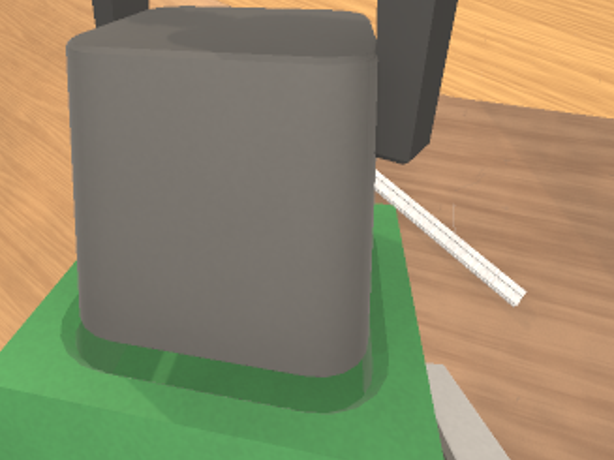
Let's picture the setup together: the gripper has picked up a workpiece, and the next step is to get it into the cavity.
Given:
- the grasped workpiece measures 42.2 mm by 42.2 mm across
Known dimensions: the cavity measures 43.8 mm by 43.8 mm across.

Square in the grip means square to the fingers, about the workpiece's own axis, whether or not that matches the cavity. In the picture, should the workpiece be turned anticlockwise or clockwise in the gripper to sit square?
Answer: clockwise
